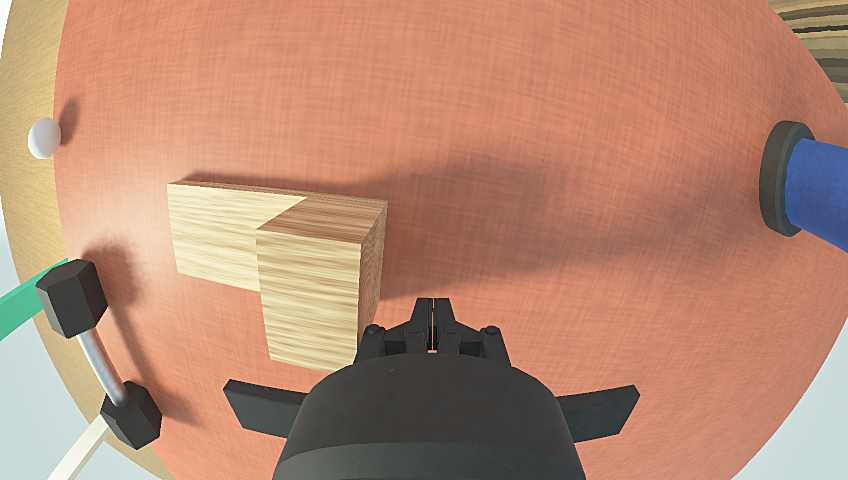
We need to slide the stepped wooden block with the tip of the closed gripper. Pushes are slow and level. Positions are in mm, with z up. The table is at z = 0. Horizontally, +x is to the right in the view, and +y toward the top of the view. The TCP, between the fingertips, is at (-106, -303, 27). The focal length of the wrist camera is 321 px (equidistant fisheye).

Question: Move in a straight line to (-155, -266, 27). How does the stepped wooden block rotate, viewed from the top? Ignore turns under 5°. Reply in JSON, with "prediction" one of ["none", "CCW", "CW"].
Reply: {"prediction": "CCW"}

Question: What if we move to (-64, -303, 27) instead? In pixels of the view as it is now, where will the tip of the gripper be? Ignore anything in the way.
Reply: (523, 309)

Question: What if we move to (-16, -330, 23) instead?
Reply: (596, 342)
